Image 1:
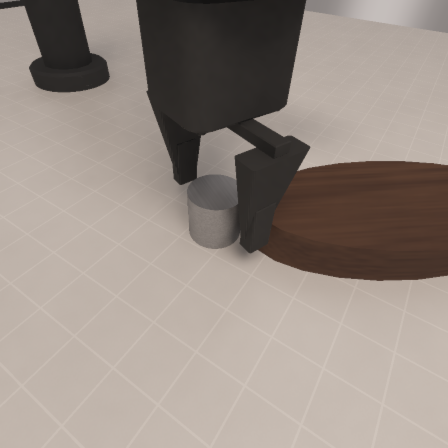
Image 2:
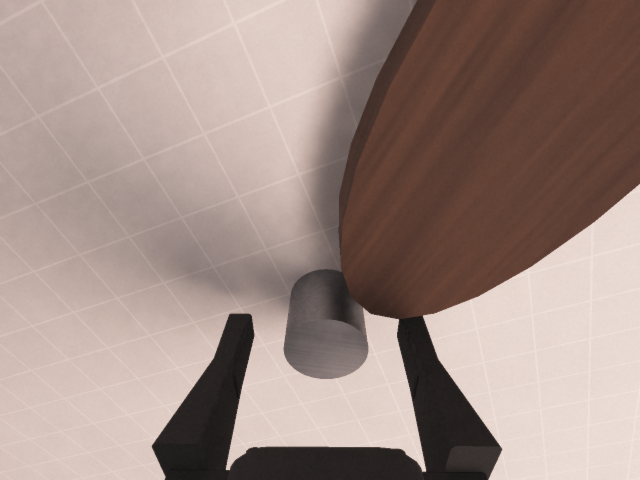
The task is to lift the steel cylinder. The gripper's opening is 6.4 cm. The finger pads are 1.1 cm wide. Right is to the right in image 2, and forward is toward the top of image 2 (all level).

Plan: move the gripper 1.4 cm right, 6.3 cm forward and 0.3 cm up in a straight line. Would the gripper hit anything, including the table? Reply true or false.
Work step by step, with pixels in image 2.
Path of the gripper's tip: (325, 325) to (368, 197)
Height above the table: 1.9 cm to 2.3 cm
After 0.4 cm, a finger hits the oval block at (410, 317).
Answer: true
